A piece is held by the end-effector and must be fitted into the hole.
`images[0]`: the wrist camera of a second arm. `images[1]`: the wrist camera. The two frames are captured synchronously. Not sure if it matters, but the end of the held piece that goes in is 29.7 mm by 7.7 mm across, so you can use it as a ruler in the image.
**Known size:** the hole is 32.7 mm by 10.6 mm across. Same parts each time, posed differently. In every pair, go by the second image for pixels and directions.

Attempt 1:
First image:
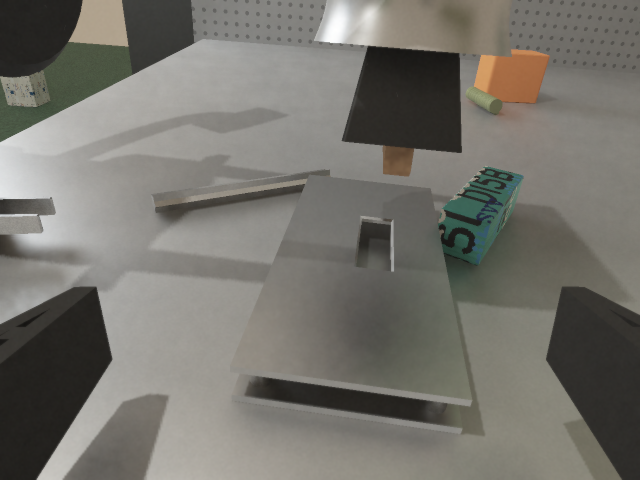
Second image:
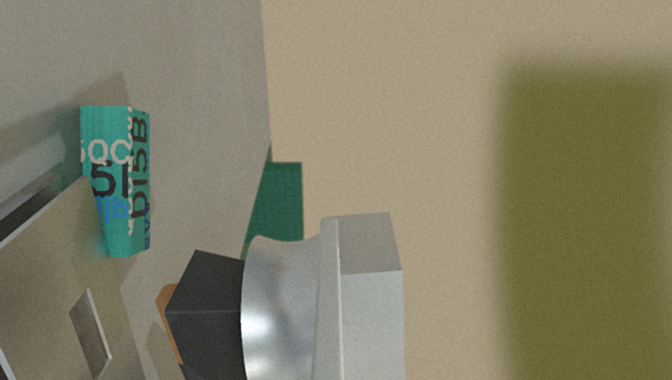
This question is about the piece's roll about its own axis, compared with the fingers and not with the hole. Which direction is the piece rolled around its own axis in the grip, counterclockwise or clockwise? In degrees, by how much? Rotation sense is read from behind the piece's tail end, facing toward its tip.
0 degrees
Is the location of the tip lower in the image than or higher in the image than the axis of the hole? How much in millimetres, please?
4.1 mm higher
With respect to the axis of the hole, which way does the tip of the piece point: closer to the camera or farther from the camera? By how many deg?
5 degrees farther
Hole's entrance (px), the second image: [92, 337]
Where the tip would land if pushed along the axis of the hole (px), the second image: [93, 325]
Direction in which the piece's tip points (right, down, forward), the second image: [-1.00, 0.08, 0.05]

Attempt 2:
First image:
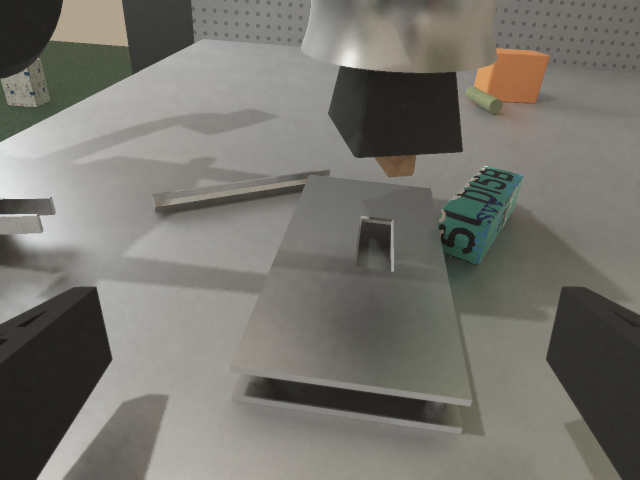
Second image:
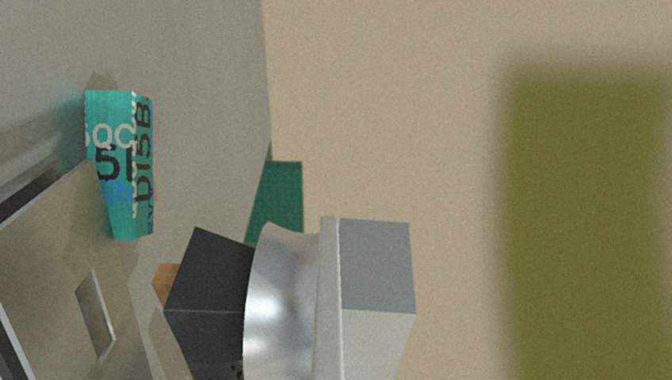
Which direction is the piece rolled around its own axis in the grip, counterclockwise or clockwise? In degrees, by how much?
17 degrees counterclockwise
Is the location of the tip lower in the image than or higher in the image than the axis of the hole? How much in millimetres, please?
6.8 mm higher
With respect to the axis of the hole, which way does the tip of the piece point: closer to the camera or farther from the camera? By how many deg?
0 degrees
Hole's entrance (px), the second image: [97, 318]
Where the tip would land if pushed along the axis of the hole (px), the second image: [90, 297]
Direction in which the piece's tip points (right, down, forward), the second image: [-1.00, -0.07, 0.01]
